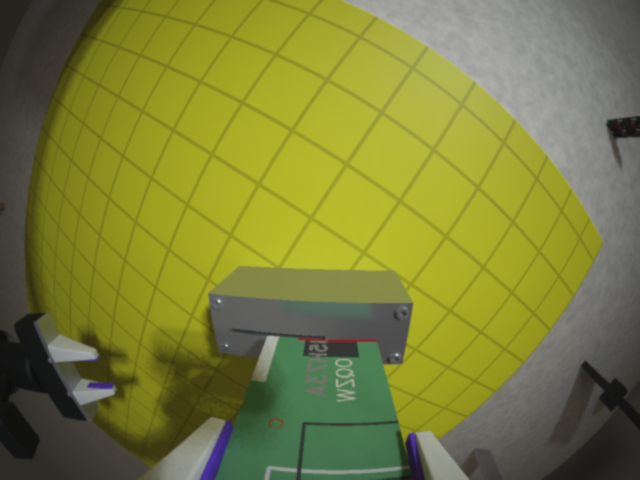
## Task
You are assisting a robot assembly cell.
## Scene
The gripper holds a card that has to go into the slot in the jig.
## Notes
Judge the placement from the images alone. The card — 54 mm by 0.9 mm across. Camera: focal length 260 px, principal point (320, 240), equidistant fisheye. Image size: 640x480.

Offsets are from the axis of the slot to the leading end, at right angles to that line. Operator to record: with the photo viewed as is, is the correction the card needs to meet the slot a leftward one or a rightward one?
Leftward

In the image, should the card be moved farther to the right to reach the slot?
No

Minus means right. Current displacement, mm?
-24 mm

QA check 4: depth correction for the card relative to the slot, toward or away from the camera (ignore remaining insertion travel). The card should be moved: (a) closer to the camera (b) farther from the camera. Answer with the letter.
b

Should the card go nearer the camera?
No

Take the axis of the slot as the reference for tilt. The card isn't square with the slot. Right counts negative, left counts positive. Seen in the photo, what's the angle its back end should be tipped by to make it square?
3°
